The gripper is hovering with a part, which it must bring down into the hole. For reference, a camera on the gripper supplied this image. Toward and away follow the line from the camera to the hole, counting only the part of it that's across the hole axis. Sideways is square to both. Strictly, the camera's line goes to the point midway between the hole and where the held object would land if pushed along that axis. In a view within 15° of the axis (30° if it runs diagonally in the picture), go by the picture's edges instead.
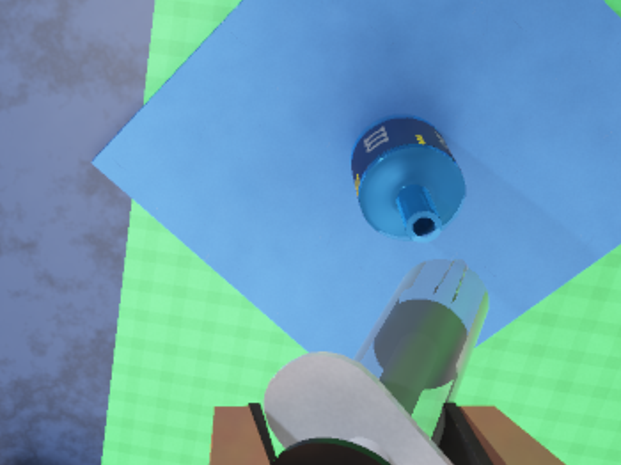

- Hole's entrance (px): [423, 227]
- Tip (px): [458, 266]
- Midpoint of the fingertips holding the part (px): [346, 425]
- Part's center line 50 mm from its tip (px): [415, 354]
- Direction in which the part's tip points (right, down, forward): [0.50, -0.32, 0.81]
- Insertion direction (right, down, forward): [0.18, -0.43, 0.89]
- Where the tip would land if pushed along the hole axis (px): [441, 224]
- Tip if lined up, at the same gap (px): [439, 269]
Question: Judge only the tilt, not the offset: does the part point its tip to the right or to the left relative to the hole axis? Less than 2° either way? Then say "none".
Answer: Right
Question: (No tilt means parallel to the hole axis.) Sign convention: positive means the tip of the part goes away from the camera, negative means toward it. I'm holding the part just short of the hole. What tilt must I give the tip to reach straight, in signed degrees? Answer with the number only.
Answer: -12.8
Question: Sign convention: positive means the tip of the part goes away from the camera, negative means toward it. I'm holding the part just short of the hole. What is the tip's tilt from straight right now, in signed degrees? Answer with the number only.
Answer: 12.8
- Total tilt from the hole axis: 20.2°
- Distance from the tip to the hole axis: 4.3 mm
